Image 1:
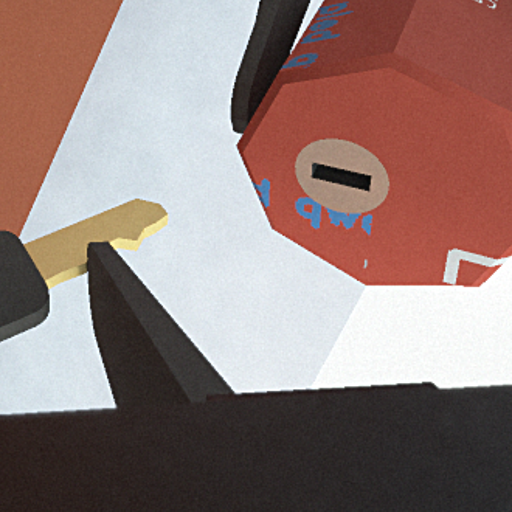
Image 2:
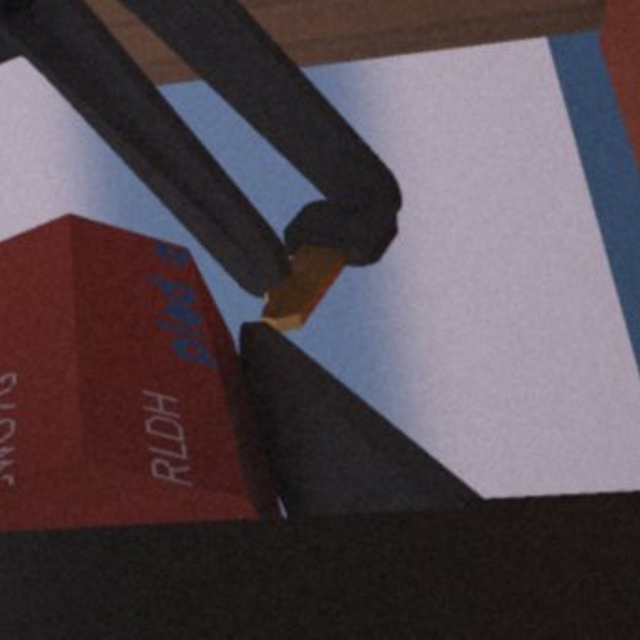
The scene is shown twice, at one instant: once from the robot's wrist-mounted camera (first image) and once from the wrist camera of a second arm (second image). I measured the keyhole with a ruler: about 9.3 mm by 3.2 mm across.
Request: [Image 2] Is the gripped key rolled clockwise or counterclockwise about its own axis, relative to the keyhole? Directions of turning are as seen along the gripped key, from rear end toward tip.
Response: Clockwise
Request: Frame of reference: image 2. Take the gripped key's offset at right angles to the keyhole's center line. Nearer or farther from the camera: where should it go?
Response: nearer
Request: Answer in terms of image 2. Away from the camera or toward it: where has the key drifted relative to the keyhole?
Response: Away from it
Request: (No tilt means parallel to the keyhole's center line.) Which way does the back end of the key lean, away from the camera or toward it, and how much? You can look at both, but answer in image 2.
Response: Away from the camera, 10 degrees.
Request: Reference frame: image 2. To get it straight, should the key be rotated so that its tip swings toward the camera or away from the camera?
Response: Away from the camera
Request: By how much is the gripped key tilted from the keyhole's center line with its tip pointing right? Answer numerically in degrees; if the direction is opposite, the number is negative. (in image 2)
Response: -34
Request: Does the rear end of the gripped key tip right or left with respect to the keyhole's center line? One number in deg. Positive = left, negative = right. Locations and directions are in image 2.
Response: -34
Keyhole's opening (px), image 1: (340, 176)
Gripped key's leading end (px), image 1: (163, 214)
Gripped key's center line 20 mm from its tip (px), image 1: (64, 255)
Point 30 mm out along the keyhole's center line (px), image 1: (289, 295)
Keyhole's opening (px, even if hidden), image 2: (112, 339)
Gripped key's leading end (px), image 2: (268, 325)
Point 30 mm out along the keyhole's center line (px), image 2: (101, 231)
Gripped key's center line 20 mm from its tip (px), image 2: (312, 268)
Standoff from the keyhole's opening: 11.7 mm
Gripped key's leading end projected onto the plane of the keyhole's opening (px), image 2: (284, 373)
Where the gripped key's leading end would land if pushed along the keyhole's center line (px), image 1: (188, 177)
